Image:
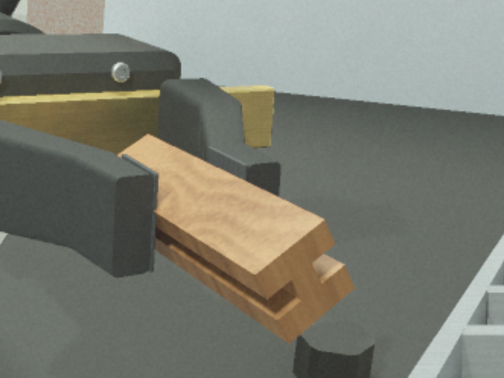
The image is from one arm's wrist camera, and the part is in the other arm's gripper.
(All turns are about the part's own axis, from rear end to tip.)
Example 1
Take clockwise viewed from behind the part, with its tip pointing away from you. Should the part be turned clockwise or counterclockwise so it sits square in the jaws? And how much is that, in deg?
30° counterclockwise

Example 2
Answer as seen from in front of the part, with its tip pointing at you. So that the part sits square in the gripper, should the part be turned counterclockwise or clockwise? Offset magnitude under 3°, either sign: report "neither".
clockwise

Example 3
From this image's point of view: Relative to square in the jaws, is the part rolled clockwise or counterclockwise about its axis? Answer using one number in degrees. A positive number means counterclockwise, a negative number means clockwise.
30

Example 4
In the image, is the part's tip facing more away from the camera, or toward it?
toward
